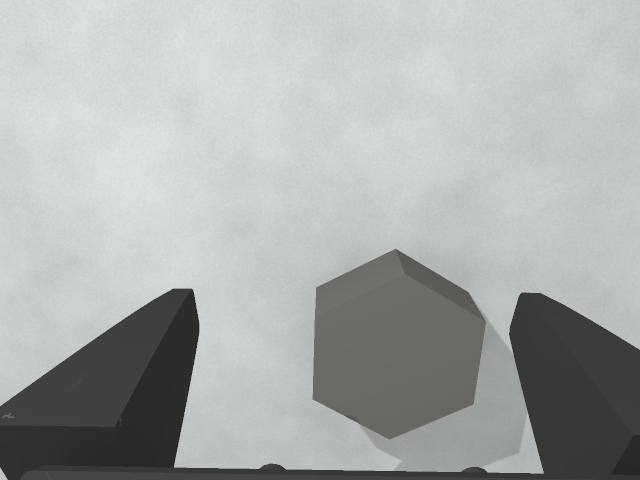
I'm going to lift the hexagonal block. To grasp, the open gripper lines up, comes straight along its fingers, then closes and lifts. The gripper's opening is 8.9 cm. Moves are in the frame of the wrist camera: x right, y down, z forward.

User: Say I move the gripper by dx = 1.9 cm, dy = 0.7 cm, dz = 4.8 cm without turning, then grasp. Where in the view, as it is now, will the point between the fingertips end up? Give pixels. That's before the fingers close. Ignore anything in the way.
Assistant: (397, 311)

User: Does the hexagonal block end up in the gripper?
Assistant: Yes.

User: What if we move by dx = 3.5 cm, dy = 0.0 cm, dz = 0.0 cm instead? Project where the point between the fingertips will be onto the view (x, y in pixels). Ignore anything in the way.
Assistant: (480, 310)
